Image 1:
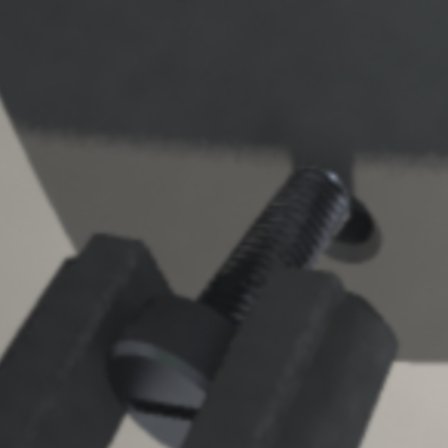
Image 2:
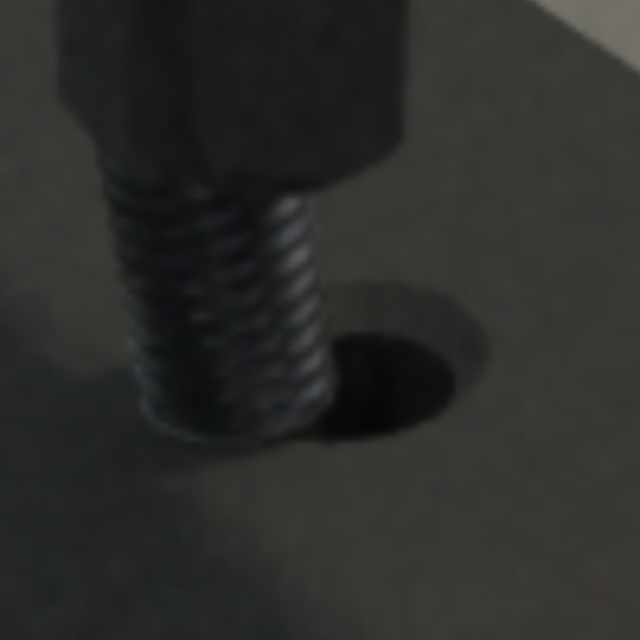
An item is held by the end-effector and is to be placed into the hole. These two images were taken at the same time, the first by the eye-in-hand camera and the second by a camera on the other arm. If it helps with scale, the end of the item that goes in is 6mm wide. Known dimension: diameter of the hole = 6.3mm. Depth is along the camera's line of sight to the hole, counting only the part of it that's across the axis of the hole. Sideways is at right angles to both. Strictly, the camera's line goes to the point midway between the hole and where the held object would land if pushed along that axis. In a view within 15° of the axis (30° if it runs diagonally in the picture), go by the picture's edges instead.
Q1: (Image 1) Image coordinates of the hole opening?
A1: [335, 224]
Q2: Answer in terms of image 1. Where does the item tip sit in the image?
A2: [321, 191]
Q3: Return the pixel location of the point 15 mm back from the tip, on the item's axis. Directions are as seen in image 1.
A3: [239, 308]
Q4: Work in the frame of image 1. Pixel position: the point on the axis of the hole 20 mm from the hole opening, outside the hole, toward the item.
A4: [238, 391]
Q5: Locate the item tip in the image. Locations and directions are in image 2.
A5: [238, 395]
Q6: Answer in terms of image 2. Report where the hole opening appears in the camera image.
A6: [347, 359]
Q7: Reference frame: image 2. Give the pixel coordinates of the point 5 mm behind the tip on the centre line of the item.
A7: [218, 257]
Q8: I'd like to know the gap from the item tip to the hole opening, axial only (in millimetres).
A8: 0.3
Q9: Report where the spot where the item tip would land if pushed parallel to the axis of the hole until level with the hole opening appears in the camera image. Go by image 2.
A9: [239, 402]
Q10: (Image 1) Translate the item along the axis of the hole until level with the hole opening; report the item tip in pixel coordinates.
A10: [322, 190]
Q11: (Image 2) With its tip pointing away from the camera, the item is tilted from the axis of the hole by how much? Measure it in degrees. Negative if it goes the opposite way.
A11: 2
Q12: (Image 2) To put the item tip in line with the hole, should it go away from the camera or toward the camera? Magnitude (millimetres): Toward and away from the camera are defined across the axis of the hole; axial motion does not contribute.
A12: 1.5 mm away
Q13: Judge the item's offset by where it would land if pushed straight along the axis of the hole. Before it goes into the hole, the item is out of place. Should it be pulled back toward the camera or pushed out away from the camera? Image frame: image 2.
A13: Pushed out
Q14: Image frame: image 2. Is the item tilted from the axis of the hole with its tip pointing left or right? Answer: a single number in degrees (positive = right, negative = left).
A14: 0
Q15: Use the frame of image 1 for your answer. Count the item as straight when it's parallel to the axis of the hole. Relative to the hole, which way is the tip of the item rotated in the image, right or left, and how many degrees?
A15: Right, 2 degrees
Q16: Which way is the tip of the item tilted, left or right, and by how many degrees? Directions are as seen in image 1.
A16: Right, 2 degrees
